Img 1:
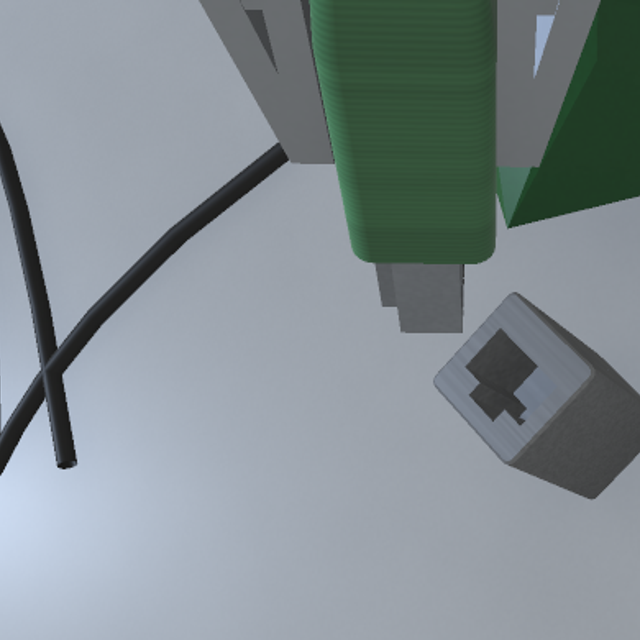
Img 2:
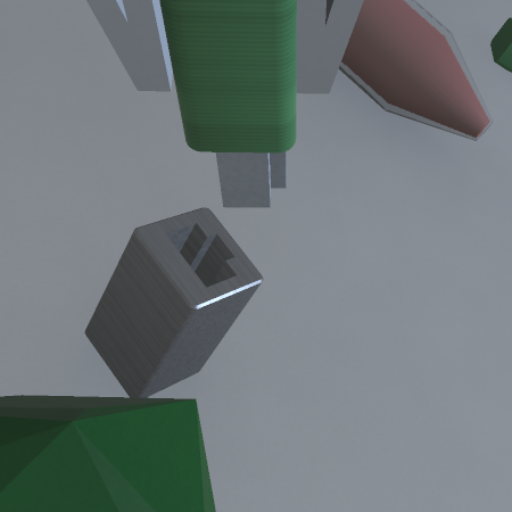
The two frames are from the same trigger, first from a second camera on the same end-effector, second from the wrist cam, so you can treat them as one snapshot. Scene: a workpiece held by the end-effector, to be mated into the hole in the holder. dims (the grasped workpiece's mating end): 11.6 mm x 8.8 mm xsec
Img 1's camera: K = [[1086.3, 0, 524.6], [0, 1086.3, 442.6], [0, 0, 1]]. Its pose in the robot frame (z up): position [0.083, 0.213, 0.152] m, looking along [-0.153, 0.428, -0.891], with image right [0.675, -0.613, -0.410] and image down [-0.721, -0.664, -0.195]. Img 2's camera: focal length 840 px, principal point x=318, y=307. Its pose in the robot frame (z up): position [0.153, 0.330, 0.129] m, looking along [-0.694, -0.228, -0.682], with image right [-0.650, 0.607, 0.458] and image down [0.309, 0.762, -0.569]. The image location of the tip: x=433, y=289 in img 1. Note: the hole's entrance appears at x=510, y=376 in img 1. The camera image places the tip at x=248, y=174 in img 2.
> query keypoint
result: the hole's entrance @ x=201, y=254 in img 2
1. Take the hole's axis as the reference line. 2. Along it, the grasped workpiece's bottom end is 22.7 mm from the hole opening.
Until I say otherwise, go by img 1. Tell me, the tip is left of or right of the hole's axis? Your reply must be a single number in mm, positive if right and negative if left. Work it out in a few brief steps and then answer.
Tip at x=433, y=289, hole at x=510, y=376
Gap along the axis ≈ 22.7 mm
Pushed straight in, it lands at x=519, y=345
Its miss has a component of 9.2 px right
Scale that way ≈ 7.12 px/mm
Offset = 9.2 / 7.12 = 1.3 mm
So: 1.3
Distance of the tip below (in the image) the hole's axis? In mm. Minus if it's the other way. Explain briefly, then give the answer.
Tip at x=433, y=289, hole at x=510, y=376
Gap along the axis ≈ 22.7 mm
Pushed straight in, it lands at x=519, y=345
Its miss has a component of 29.2 px up in the image
Scale that way ≈ 7.47 px/mm
Offset = 29.2 / 7.47 = 3.9 mm
So: -3.9
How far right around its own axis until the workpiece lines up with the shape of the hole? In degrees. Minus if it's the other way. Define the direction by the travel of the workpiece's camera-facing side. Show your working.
Across its tip, its midline runs from x=393, y=288 to x=473, y=289
Matched to the hole, that would run from x=401, y=310 to x=465, y=268
So it's rolled about 39° left
So: 39
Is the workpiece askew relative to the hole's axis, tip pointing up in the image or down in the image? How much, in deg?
Down, 14°
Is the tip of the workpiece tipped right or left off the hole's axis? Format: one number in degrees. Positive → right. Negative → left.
-25
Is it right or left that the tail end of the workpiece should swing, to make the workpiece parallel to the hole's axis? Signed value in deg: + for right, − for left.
-25
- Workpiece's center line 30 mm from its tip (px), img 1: x=416, y=90
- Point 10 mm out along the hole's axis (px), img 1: x=475, y=355
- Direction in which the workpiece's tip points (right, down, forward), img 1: [-0.03, 0.44, 0.90]
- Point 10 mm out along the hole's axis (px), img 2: x=224, y=215
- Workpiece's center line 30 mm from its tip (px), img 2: x=235, y=18
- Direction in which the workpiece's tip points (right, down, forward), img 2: [-0.03, 0.44, 0.90]
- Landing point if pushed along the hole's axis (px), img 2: x=191, y=269
